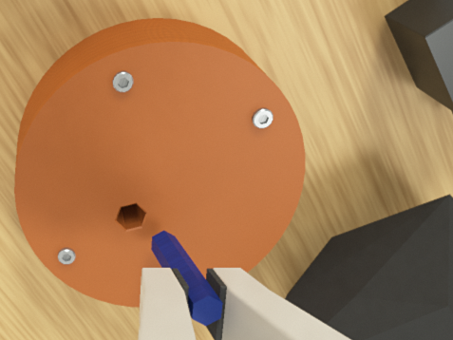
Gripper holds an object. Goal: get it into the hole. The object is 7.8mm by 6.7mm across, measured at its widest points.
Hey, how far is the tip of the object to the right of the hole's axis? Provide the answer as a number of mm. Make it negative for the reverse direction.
+6.9
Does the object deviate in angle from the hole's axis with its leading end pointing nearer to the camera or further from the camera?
further
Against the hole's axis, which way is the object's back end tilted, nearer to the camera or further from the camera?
nearer
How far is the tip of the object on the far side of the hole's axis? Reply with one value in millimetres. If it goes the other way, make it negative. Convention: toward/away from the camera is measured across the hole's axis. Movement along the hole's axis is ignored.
+7.1
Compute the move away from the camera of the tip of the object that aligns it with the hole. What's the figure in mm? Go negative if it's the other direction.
-7.1
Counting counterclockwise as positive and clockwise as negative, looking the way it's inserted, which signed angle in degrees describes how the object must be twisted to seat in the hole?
-14°
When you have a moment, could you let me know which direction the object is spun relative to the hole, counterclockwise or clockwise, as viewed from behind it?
Counterclockwise
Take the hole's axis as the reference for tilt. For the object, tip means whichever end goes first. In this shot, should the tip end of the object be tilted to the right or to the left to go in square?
It should be tilted to the right.
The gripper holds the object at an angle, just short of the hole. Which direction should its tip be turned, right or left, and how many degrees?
Right, 6 degrees
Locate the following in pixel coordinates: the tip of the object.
(163, 242)
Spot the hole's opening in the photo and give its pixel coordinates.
(131, 217)
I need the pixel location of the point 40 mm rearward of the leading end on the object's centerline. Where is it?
(200, 300)
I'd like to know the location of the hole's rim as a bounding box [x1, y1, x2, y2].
[116, 204, 145, 230]
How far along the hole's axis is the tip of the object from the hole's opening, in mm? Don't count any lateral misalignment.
6.9 mm
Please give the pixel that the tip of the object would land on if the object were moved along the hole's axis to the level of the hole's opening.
(159, 231)
